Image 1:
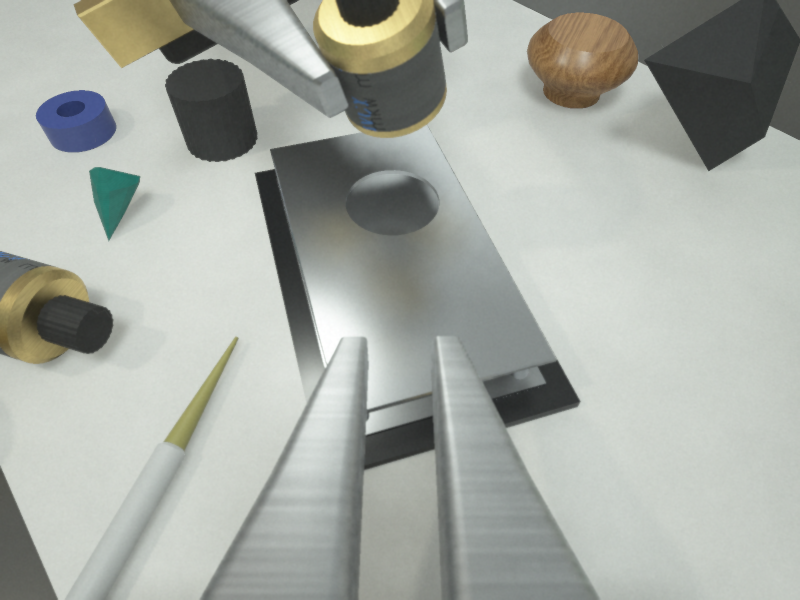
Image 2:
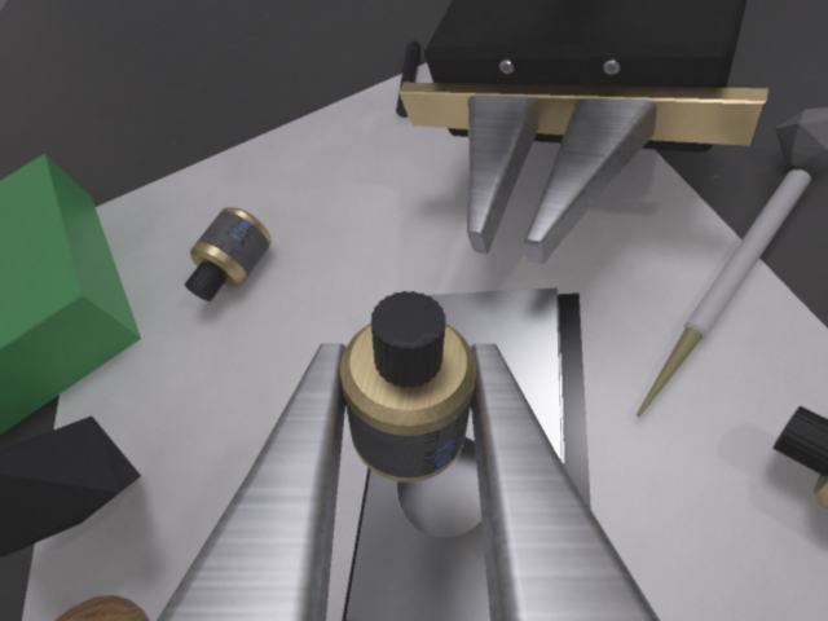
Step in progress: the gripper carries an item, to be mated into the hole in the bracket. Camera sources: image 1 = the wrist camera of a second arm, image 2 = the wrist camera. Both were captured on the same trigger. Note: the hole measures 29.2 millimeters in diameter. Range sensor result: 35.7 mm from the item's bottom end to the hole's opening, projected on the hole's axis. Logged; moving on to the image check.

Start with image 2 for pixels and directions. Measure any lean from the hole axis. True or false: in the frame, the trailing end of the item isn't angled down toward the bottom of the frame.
True
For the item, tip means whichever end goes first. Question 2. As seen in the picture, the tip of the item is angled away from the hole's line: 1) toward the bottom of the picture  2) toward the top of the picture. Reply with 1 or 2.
1
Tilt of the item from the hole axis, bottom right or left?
left
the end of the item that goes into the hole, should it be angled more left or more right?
right
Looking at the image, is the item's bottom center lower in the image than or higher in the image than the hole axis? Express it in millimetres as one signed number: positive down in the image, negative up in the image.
-2.0
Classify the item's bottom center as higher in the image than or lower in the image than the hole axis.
higher
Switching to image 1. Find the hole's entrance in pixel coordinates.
(392, 201)
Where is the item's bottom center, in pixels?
(396, 101)
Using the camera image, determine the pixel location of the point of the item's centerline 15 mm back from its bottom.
(383, 55)
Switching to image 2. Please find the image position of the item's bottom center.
(408, 430)
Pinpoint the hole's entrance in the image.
(444, 482)
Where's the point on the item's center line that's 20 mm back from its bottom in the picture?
(408, 383)
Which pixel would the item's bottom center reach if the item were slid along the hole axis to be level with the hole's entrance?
(442, 475)
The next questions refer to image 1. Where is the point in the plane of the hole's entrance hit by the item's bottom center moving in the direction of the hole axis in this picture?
(396, 204)
